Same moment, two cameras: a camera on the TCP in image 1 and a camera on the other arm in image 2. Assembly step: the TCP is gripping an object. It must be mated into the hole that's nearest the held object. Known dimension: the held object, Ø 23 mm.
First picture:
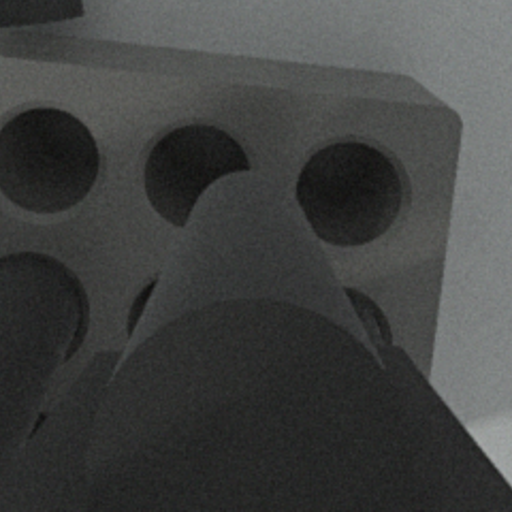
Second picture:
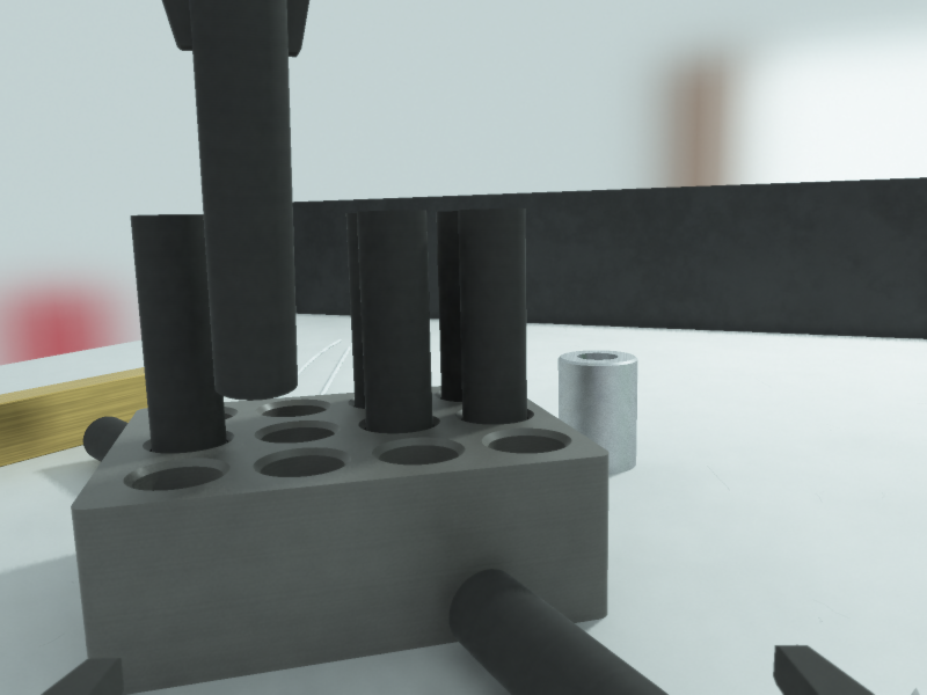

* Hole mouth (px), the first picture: (197, 179)
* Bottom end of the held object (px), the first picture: (247, 229)
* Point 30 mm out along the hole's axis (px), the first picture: (188, 221)
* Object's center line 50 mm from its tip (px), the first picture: (247, 280)
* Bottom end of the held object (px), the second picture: (256, 385)
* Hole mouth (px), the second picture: (302, 461)
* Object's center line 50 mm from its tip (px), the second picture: (248, 209)
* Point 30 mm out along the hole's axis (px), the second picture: (296, 360)
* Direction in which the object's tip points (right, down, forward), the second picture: [-0.04, 0.95, 0.32]
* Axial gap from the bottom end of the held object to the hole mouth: 23.1 mm
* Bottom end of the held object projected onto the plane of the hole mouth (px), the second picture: (262, 462)
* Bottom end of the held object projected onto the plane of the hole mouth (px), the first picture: (246, 197)
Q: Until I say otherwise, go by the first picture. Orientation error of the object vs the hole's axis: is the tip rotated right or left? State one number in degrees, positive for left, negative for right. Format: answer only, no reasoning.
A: -1
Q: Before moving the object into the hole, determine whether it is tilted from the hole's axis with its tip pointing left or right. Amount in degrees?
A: Right, 1°
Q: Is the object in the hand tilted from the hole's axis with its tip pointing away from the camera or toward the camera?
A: Away
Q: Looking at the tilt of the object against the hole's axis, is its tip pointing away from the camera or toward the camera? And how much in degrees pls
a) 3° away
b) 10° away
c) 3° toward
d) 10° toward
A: b
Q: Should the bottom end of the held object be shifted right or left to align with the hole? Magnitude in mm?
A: Left, 11.4 mm
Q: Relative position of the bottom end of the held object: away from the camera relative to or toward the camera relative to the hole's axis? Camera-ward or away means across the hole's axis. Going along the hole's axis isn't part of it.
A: Away
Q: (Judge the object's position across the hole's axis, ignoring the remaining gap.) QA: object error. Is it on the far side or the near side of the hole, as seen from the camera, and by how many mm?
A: Far side, 2.9 mm
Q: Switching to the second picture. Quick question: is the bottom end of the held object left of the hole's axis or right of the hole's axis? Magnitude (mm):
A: Left, 11.5 mm
